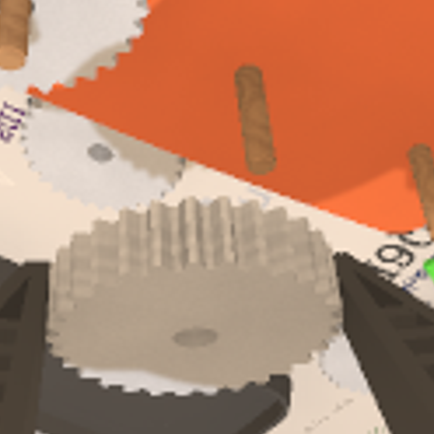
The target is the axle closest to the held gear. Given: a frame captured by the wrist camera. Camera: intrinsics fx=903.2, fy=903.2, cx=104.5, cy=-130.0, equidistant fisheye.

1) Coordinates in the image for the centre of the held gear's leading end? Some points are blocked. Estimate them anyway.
(191, 278)

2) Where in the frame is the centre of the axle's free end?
(261, 167)

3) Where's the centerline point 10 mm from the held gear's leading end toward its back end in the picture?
(195, 328)

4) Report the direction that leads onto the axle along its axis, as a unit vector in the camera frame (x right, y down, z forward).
[0.00, -0.57, 0.82]

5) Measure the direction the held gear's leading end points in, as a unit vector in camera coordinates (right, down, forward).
[0.00, -0.54, 0.84]

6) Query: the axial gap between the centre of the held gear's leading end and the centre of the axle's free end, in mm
27.8 mm

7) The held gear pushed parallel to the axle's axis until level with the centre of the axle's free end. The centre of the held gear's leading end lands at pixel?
(182, 151)

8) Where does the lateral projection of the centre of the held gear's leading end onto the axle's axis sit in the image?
(278, 290)

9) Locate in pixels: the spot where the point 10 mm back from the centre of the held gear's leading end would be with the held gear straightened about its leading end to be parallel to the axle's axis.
(195, 329)

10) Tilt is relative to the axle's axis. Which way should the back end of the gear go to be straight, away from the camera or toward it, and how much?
Away from the camera, 2 degrees.

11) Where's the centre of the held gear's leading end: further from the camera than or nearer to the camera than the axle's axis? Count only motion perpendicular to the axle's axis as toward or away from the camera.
nearer

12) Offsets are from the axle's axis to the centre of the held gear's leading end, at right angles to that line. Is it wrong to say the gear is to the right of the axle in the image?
Yes

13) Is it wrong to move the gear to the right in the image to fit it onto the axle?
No
